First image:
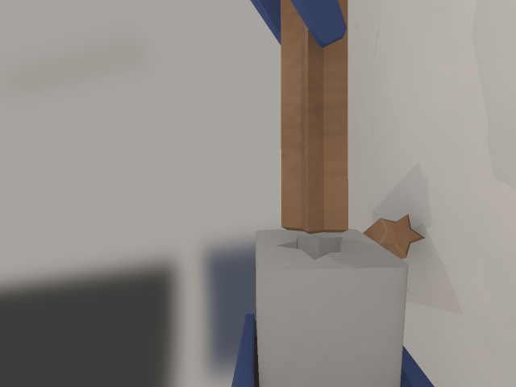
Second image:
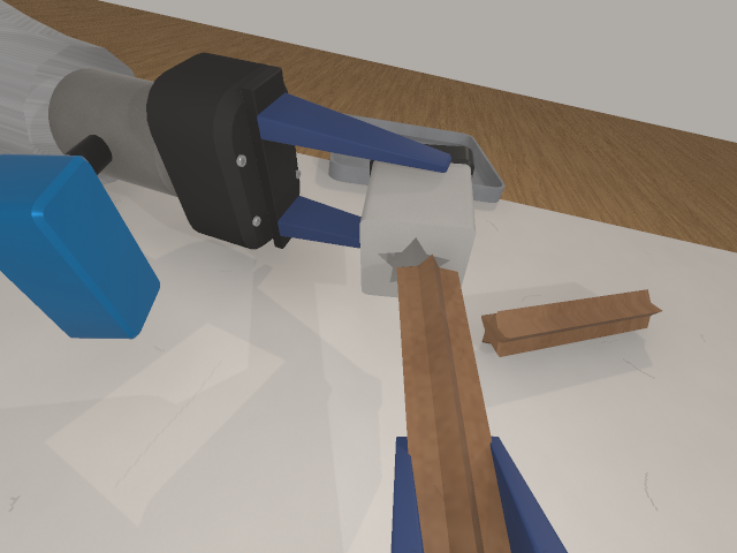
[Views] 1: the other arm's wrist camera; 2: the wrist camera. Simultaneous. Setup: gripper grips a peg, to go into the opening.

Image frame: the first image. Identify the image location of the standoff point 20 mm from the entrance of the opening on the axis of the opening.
(318, 187)
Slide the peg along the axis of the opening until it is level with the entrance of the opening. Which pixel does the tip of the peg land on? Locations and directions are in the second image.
(425, 266)
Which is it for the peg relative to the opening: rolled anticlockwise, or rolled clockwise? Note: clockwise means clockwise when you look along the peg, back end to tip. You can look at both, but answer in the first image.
clockwise
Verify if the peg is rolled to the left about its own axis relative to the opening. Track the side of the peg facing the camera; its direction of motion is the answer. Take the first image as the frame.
yes
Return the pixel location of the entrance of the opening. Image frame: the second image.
(412, 265)
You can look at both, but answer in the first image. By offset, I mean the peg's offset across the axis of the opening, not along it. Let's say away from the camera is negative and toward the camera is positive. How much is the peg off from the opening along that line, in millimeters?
-4.8 mm
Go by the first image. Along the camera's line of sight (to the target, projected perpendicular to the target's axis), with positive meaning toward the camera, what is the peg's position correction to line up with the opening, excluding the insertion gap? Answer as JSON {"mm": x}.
{"mm": 4.8}
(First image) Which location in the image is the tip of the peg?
(315, 230)
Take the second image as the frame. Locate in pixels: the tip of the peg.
(425, 274)
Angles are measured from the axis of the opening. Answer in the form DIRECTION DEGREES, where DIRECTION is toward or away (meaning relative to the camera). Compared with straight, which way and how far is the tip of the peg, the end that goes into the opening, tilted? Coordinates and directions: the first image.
toward 7
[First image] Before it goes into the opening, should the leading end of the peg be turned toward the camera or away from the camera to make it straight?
away
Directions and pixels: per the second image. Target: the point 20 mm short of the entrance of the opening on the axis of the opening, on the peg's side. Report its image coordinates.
(409, 305)
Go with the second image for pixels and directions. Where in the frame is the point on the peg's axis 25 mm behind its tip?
(431, 329)
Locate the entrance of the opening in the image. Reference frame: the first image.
(317, 244)
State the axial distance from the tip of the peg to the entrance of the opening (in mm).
3.9
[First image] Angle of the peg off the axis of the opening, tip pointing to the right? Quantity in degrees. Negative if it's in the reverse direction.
+1
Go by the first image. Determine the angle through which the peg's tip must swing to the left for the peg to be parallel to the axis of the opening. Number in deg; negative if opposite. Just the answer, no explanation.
+1
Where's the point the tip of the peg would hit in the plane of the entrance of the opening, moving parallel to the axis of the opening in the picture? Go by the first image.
(315, 240)
